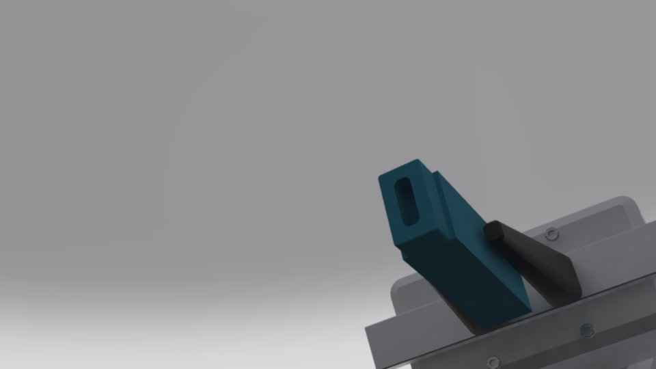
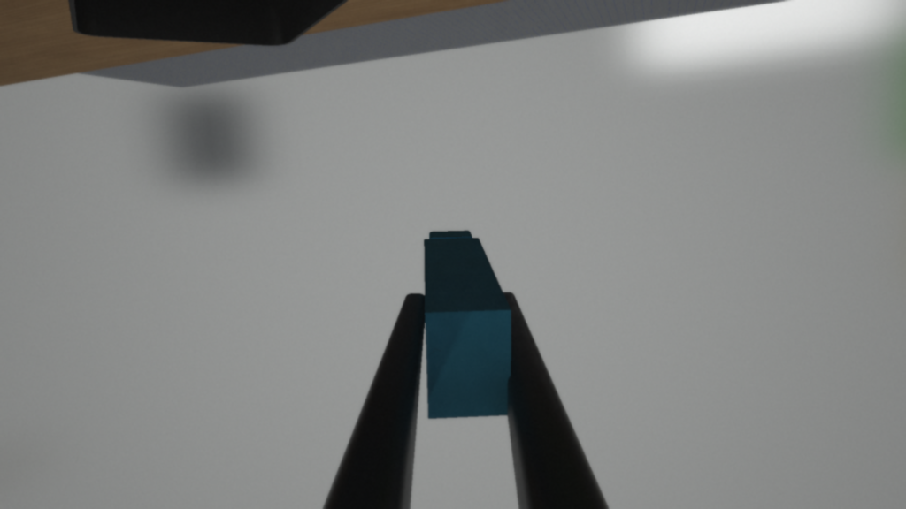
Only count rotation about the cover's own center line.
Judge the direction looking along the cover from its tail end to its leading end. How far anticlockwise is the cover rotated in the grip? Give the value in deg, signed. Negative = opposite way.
0
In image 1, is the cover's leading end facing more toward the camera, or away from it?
toward
